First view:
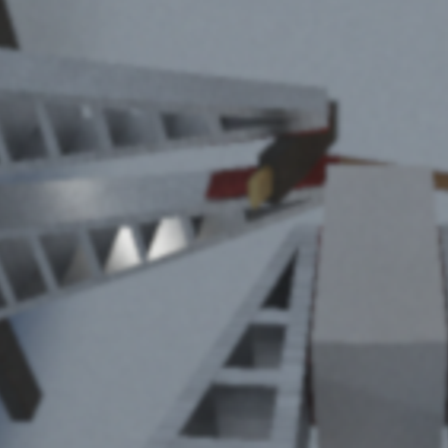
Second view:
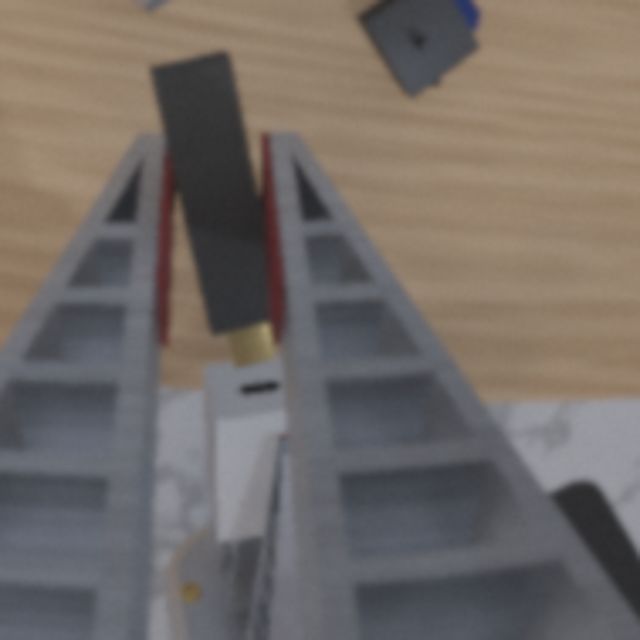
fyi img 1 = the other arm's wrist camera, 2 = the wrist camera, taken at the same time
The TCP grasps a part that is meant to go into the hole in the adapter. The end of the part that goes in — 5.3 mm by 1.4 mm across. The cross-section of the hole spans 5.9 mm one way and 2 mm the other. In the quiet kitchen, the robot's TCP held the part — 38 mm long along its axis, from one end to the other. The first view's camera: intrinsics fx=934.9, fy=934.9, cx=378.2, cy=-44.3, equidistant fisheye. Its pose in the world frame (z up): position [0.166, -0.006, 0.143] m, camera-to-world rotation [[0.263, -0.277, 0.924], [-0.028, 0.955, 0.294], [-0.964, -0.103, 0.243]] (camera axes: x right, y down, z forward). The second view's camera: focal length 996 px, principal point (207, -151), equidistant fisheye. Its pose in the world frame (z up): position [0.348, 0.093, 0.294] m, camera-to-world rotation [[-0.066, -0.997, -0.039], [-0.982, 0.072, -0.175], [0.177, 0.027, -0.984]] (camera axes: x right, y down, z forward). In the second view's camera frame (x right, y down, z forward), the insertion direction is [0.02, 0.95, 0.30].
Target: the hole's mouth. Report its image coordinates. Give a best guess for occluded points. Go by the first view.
(375, 272)

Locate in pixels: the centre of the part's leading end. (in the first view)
(253, 193)

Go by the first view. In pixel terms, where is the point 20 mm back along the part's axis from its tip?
(296, 151)

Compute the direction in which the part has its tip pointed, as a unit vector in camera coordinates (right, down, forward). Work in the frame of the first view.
[-0.26, 0.15, -0.95]

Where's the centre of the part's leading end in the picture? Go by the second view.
(254, 361)

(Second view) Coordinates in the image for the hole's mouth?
(259, 387)

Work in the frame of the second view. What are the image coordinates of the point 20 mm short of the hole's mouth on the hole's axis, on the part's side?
(261, 294)

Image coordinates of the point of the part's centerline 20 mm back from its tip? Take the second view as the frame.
(222, 215)

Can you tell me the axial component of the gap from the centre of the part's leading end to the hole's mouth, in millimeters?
28

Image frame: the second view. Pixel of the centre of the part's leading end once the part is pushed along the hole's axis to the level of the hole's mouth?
(252, 492)

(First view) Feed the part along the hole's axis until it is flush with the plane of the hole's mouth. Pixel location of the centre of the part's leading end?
(230, 299)

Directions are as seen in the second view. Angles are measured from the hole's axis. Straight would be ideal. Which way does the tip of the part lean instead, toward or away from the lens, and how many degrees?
Toward the lens, 13.4°

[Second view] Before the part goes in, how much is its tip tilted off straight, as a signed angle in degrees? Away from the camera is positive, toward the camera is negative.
-13.4°

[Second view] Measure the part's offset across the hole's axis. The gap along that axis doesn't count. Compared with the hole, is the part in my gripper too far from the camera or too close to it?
It's too close to the camera.

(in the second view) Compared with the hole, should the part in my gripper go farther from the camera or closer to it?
It should go farther from the camera.

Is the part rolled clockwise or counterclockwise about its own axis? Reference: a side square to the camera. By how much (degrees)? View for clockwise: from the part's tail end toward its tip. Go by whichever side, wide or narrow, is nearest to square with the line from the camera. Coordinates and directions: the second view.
Hard to tell from this view: probably between 21.0° clockwise and 11.0° counterclockwise. A closer look or another angle would help.

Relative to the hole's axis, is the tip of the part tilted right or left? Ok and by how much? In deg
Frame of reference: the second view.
11.0° right

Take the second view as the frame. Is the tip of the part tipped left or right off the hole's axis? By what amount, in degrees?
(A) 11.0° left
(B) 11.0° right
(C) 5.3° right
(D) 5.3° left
B
